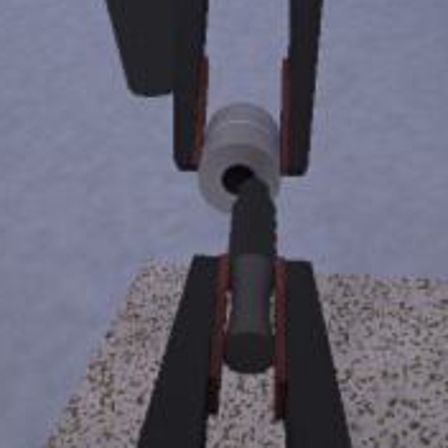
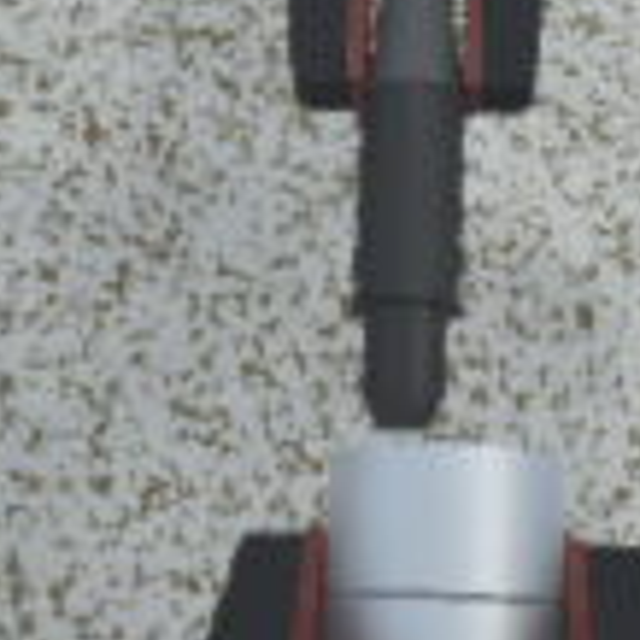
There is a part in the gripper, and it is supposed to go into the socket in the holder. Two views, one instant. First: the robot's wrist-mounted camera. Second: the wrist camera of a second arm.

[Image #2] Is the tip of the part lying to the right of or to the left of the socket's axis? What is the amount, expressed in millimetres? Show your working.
Leading end at [402, 428], socket at [445, 457]
Gap along the axis ≈ 2.4 mm
Pushed straight in, it lands at [401, 455]
Its miss has a component of 44.2 px left
Scale that way ≈ 11.34 px/mm
Offset = 44.2 / 11.34 = 3.9 mm
So: 3.9 mm left
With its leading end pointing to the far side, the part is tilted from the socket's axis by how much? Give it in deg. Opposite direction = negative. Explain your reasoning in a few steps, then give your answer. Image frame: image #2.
Leading end at [402, 428]
30 mm back along its center line: [413, 110]
If it were straight, that would be at [413, 105]
The difference has a component of 4.8 px to the far side
At about 3.16 px/mm, that's 4.8 / 3.16 = 1.5 mm
Its back end leans asin(1.5 / 30) = 3° that way, so its leading end points to the near side
So: -3
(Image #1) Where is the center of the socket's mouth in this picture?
[239, 180]
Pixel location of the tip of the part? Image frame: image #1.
[254, 185]
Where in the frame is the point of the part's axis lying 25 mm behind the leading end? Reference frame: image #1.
[252, 253]
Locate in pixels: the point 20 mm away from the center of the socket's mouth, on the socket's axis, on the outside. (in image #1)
[235, 227]
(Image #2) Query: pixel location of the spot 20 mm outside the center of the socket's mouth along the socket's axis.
[451, 234]
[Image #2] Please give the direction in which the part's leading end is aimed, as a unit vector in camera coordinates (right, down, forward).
[-0.04, 0.91, -0.41]
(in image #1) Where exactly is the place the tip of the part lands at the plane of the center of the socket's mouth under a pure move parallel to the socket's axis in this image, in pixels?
[255, 180]
